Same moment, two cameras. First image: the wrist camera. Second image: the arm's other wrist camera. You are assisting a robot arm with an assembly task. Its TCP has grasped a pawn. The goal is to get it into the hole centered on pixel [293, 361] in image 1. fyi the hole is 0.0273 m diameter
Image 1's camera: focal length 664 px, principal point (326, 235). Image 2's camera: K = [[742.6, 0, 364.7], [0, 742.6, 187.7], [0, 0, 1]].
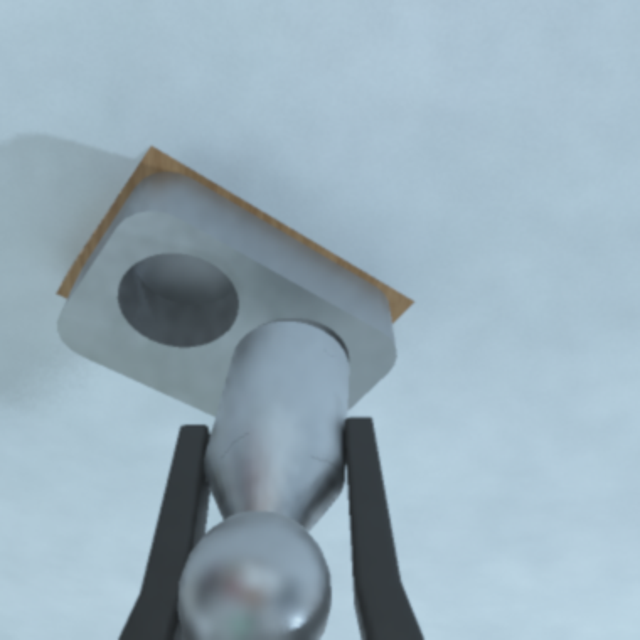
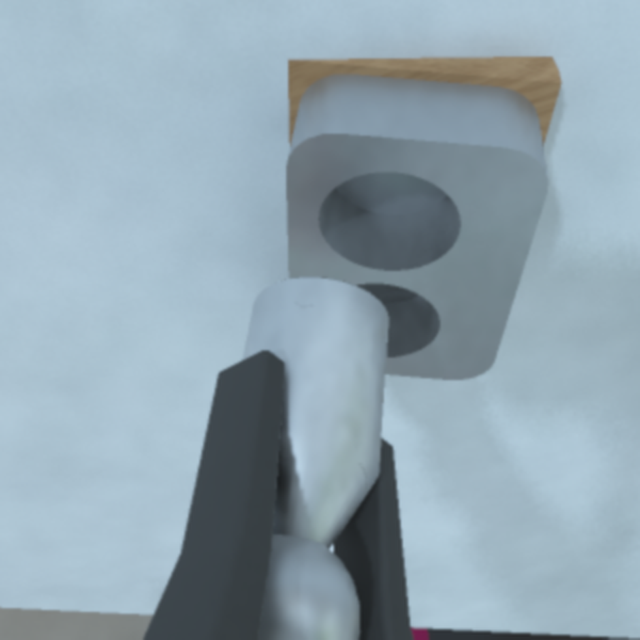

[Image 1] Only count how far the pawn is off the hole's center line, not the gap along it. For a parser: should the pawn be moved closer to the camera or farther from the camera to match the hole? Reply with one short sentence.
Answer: It should be moved farther from the camera.

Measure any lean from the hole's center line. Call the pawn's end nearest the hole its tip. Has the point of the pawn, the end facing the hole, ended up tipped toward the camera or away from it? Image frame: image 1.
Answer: Away from it

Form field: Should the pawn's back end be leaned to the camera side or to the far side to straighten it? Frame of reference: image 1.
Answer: The back end should be leaned 3° to the far side.

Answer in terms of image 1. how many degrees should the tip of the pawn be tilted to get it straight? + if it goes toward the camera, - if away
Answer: +3°

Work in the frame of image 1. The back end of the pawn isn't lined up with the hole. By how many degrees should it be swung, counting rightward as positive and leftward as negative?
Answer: +5°

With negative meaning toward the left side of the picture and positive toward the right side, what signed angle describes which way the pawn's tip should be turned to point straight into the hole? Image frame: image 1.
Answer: -5°

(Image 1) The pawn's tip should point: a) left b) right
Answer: a
